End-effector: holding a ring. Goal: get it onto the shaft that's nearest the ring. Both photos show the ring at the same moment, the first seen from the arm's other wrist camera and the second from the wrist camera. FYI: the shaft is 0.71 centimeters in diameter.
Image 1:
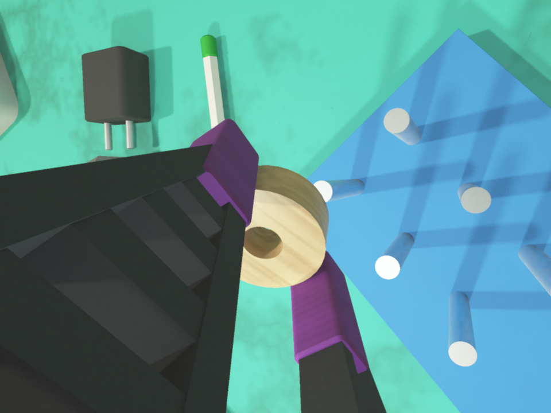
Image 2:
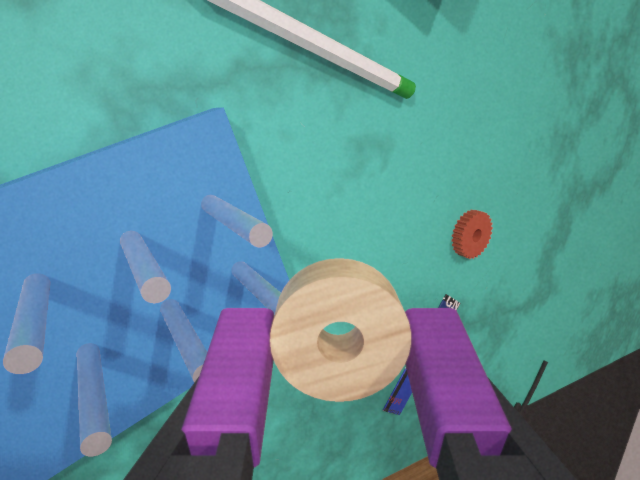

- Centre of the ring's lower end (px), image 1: [271, 214]
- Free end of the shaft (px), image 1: [321, 191]
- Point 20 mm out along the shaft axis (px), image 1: [297, 195]
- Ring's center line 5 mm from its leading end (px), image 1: [266, 230]
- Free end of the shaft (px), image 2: [261, 235]
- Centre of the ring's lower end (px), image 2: [338, 316]
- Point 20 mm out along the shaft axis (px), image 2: [294, 256]
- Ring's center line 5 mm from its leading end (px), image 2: [339, 330]
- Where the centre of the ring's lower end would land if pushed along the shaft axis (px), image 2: [247, 248]
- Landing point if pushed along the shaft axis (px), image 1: [335, 200]
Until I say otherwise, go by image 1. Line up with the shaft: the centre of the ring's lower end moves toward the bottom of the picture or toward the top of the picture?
Up
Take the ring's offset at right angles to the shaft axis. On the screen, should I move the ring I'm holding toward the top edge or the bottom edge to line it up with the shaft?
top
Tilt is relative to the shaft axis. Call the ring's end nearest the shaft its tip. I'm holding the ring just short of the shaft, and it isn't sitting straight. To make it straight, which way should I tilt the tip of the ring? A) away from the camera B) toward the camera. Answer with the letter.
B
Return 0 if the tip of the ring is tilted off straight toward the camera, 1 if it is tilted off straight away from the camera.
1
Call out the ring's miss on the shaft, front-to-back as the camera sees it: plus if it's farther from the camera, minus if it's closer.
-4 mm
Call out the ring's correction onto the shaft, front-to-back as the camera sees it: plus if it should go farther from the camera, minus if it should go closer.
+4 mm
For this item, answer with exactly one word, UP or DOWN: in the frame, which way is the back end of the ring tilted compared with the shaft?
DOWN
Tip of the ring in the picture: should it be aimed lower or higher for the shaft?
lower
